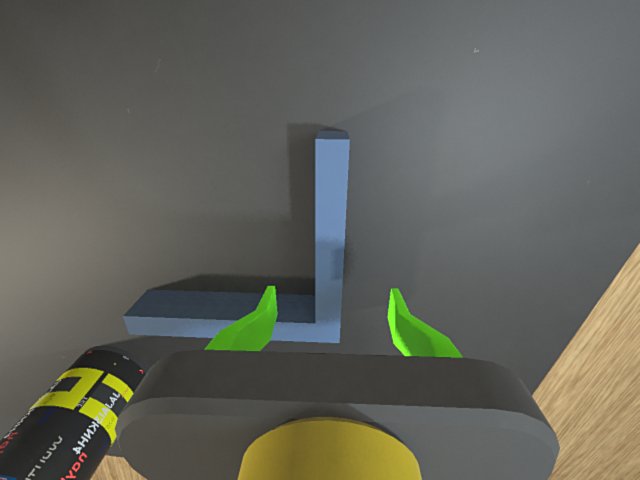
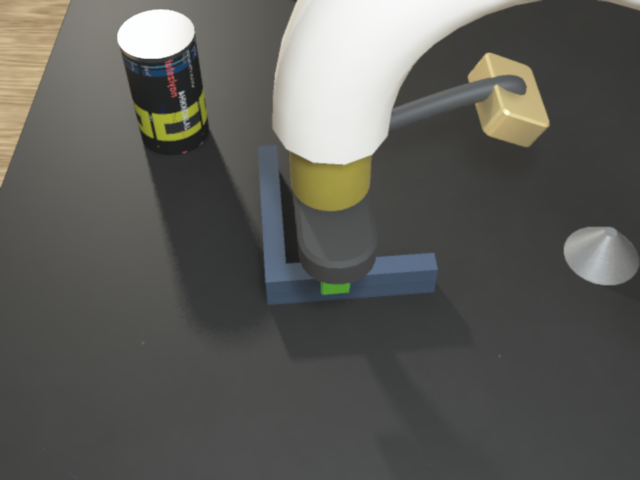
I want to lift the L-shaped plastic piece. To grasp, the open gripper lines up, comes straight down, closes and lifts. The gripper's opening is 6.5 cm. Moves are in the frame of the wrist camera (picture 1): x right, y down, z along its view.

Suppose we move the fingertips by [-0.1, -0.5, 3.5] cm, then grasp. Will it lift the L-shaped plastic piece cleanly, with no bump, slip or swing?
Yes
